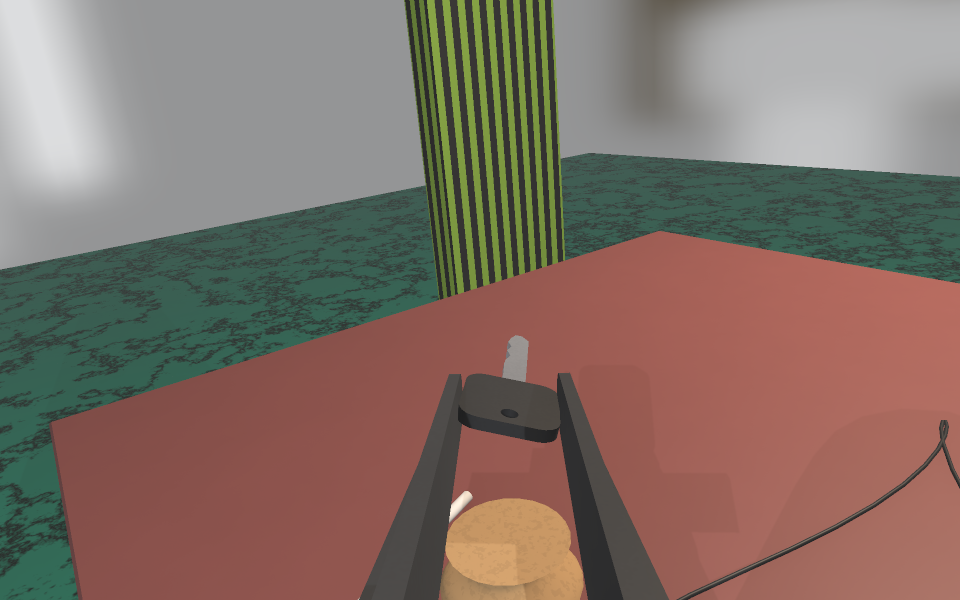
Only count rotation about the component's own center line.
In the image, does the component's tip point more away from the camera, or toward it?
Away
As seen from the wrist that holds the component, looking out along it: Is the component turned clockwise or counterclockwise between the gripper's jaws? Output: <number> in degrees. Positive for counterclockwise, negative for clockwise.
-12
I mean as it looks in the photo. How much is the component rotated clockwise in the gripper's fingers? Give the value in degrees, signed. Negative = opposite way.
12
